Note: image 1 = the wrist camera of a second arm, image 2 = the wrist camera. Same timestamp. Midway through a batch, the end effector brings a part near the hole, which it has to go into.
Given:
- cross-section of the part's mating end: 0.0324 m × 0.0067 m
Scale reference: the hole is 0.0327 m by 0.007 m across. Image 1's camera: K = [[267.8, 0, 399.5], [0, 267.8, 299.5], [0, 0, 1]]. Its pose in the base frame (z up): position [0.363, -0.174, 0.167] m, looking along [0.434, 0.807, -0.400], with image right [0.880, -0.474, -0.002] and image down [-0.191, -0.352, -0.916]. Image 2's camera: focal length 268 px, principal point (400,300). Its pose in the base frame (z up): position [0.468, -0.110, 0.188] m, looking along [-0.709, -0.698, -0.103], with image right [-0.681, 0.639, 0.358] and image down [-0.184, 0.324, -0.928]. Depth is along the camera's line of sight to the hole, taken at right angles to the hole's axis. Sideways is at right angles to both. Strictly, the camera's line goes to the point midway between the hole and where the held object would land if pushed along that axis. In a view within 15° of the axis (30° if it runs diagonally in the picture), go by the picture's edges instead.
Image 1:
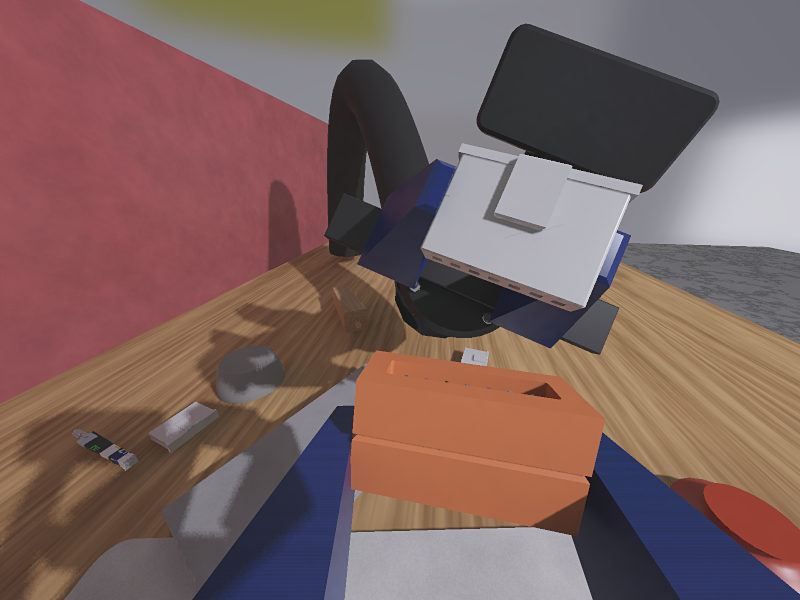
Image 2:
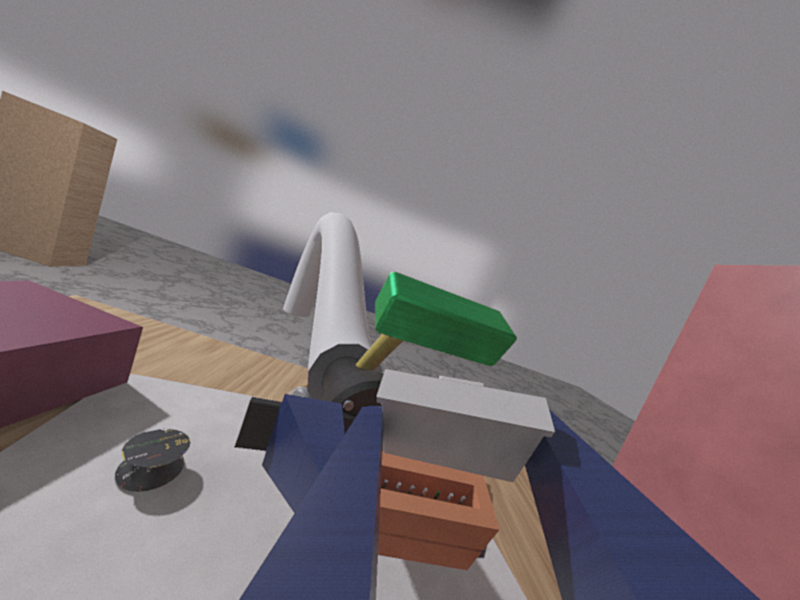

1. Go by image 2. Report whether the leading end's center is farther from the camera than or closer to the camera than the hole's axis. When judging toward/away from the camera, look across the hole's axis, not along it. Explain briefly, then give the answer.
Image 2: leading end at (446,453), hole at (427,486)
Image 1: leading end at (493,279), hole at (468,378)
Let g be the gap along the axis, d the offset away from image 2's camera, and s the offset to the right in image 2
s ≈ 0.1 mm
In image 2 it looks 8.6 mm out along the axis: 0.64 g + 0.77 d = 8.6
In image 1 it looks 20.3 mm out along the axis: 0.92 g - 0.36 d + 0.16 s = 20.3
Solving: g = 19.9 mm, d = -5.4 mm
Answer: Closer
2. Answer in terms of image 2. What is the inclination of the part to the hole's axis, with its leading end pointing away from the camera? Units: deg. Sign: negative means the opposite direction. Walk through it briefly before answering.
If it were straight, the part would be seen about 46° from end-on
It's seen about 26° from end-on
Its rear end leans 46 - 26 = 20° closer to the camera, so its leading end points farther from the camera
Answer: 20
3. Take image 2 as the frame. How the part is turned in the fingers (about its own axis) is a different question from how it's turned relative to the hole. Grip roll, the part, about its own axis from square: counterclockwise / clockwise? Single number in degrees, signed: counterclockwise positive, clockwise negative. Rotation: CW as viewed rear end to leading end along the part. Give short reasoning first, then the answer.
Across its leading end, its midline runs from (385,440) to (512,468)
Square in the fingers, that would run from (383,453) to (509,454)
So it's rolled about 12° clockwise
Answer: -12
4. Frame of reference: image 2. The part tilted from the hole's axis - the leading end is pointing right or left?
Right
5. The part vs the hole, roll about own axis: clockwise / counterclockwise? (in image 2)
Clockwise
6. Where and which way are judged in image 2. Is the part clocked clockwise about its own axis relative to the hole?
Yes
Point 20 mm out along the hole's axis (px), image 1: (483,279)
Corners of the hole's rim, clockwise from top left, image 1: (391,360), (547,382), (563,400), (385,373)
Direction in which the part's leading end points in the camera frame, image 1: [-0.41, 0.91, -0.04]
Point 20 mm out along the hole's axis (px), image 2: (453,440)
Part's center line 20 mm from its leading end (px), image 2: (458,409)
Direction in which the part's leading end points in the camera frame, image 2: [-0.02, 0.81, 0.58]
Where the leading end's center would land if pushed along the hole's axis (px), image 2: (420,500)
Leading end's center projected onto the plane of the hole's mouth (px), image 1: (479,371)
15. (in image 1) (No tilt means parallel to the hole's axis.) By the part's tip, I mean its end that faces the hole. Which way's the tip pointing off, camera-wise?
Toward the camera.
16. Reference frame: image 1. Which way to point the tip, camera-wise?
Away from the camera.
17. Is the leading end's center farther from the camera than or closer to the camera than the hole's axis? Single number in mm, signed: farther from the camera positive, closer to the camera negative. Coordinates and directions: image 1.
5.0
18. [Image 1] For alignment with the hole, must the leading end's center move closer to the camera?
Yes
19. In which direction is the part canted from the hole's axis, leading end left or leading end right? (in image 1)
Left
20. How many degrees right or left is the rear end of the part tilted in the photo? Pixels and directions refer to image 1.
14° right.
